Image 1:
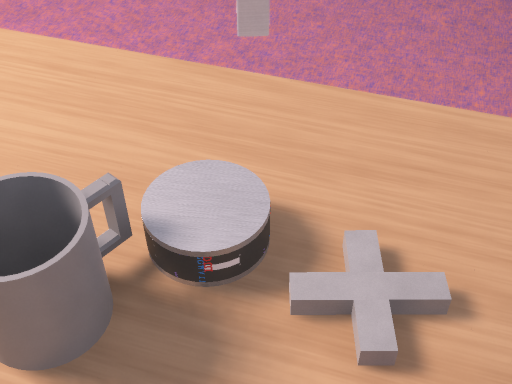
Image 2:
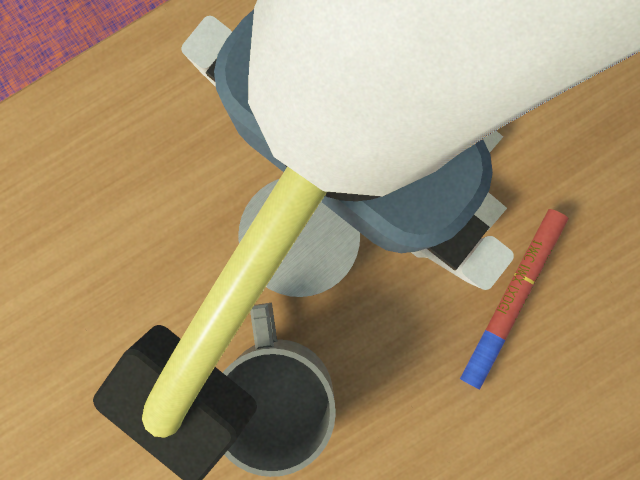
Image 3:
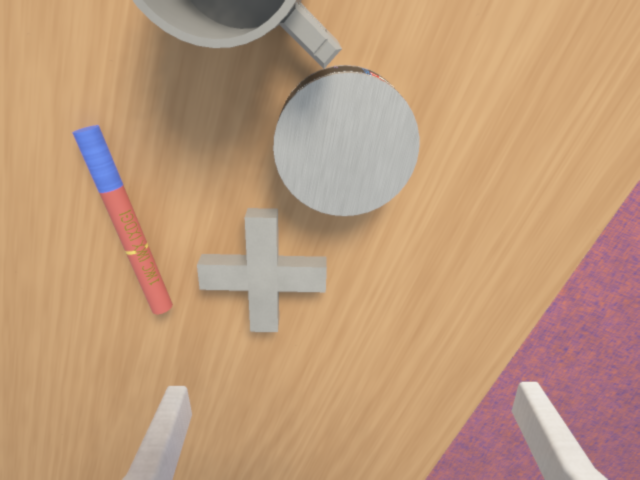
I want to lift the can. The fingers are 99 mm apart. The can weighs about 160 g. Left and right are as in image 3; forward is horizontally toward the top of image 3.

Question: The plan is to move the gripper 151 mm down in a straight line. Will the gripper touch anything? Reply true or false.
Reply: false
